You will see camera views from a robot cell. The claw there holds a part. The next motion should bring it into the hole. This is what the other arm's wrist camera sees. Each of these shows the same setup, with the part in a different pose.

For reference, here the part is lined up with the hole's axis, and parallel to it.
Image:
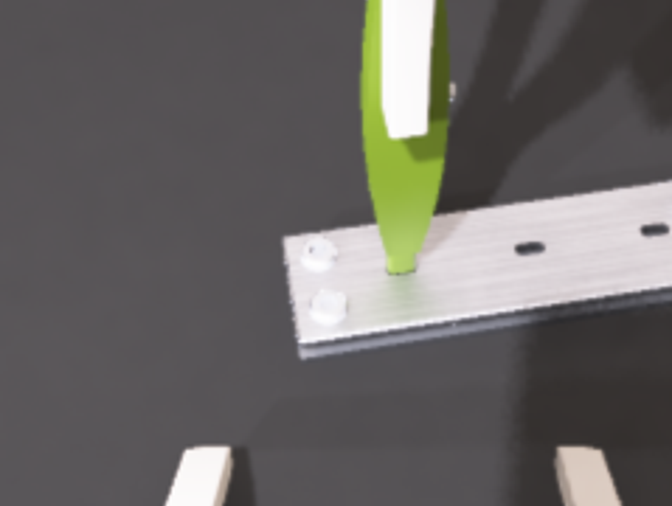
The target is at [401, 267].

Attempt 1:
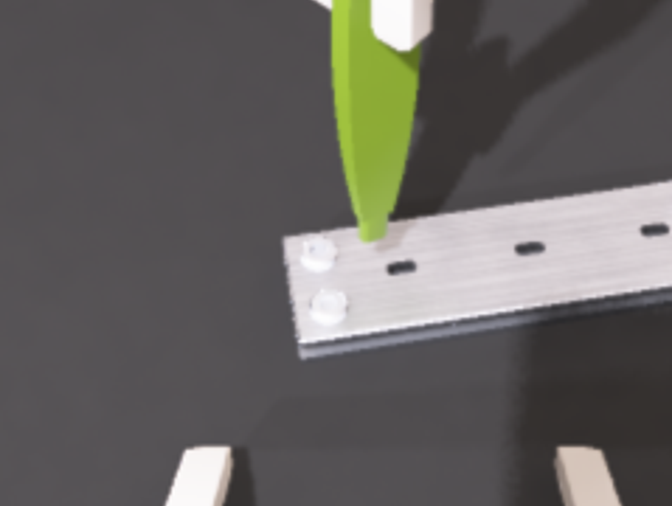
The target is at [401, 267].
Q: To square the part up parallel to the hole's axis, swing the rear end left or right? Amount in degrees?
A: 1° left

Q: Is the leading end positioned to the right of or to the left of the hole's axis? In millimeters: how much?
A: 4.5 mm left

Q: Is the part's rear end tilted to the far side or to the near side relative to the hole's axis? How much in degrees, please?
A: 10° to the far side

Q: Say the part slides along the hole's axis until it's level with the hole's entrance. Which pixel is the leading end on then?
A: [373, 268]

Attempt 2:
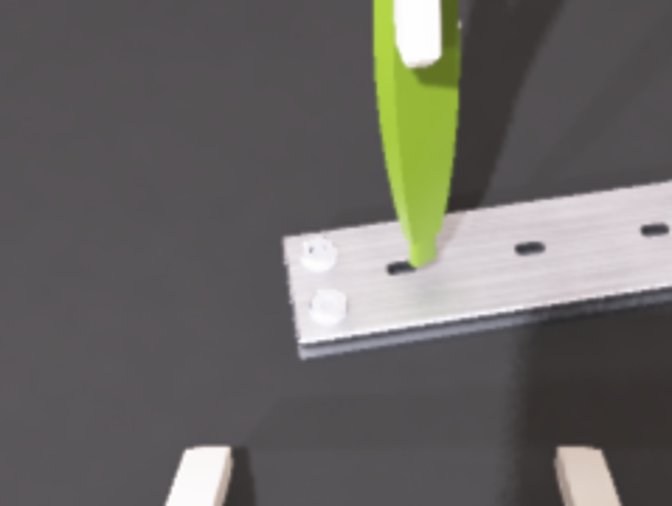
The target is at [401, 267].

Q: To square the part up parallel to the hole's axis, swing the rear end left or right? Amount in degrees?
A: 3° right

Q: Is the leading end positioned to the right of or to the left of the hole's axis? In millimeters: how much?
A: 3.4 mm right

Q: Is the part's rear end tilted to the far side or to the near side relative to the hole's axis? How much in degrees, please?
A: 16° to the far side

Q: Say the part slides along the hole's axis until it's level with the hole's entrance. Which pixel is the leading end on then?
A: [422, 272]

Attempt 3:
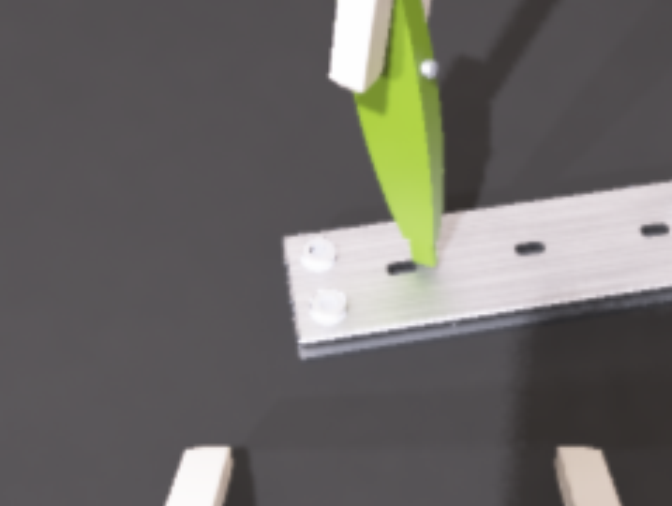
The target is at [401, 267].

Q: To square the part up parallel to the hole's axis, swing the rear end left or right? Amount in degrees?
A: 9° right

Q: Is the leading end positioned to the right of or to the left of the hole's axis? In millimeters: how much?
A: 3.8 mm right

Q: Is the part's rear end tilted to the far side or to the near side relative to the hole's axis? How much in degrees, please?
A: 9° to the far side

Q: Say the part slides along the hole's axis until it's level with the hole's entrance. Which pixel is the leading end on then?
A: [425, 264]

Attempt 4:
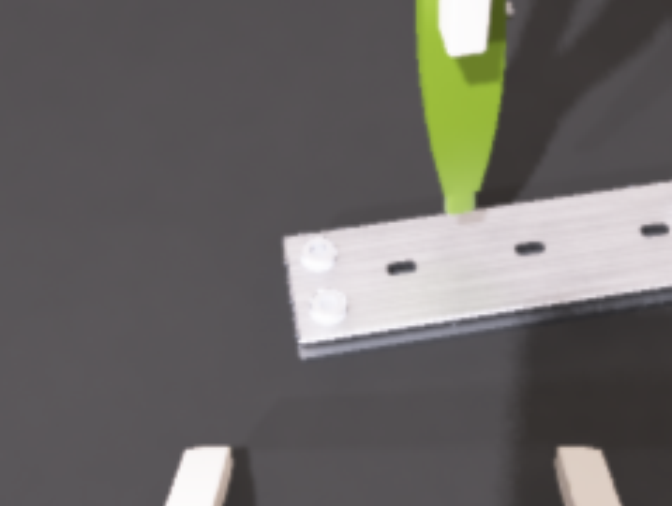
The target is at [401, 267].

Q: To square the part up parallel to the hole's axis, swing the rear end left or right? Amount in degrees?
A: 3° right

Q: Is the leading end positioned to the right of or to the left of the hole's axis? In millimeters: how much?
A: 8.9 mm right

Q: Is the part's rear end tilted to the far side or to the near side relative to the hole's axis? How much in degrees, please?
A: 1° to the far side

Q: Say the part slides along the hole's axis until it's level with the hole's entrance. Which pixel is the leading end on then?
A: [457, 242]

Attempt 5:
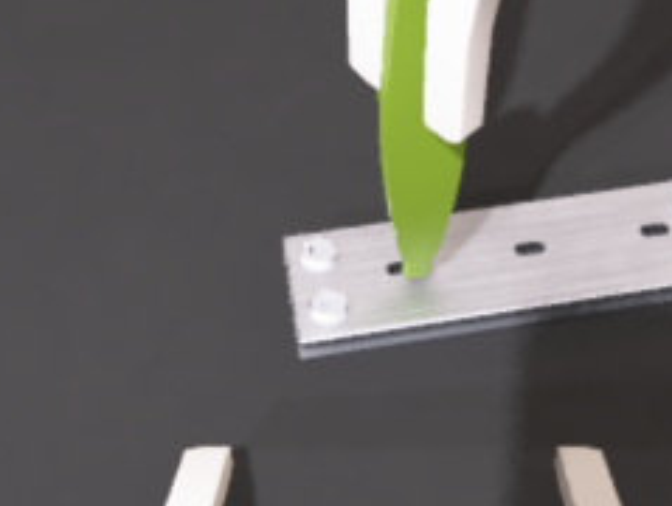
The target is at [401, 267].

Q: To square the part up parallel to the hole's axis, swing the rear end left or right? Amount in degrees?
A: 0°

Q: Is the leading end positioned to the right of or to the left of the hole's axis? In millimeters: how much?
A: 2.5 mm right

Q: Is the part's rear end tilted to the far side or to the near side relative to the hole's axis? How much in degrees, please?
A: 0°

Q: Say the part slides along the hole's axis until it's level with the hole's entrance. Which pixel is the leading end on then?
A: [416, 279]

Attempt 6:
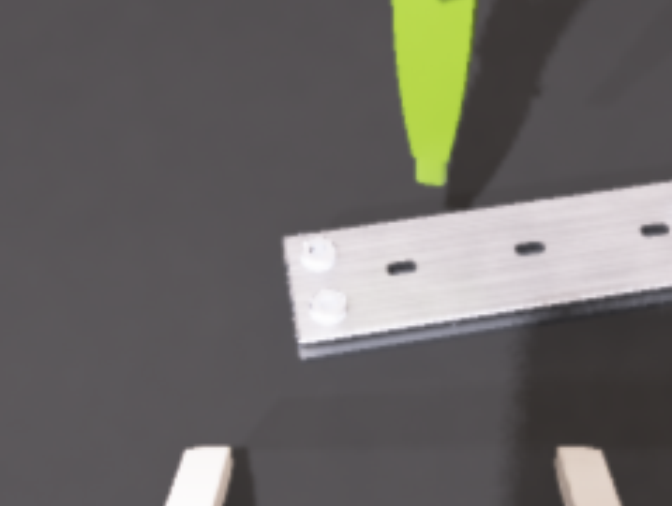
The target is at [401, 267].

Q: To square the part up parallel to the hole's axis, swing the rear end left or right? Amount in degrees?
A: 1° right

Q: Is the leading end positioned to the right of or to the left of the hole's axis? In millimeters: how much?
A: 4.2 mm right

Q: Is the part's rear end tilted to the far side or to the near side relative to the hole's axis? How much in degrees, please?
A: 10° to the far side

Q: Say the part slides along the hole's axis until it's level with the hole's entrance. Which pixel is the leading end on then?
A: [428, 233]

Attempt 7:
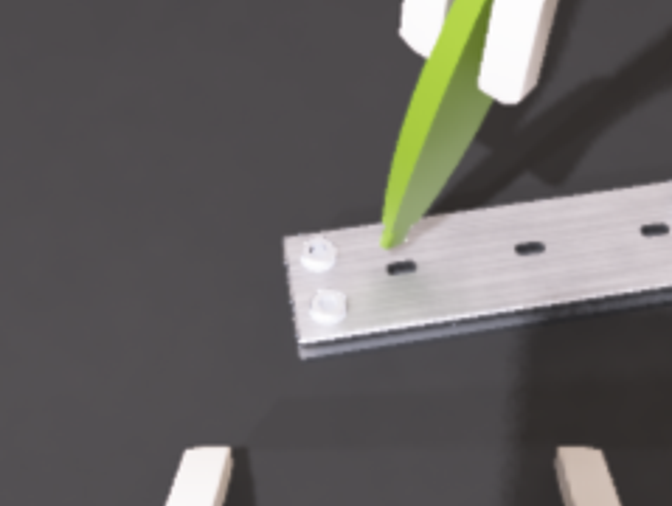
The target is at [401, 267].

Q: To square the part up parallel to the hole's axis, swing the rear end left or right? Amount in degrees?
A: 15° left

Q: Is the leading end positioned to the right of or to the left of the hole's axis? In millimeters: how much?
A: 1.7 mm left

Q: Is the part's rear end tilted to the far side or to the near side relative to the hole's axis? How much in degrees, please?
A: 2° to the far side

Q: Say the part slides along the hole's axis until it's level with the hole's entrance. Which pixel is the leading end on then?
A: [391, 256]
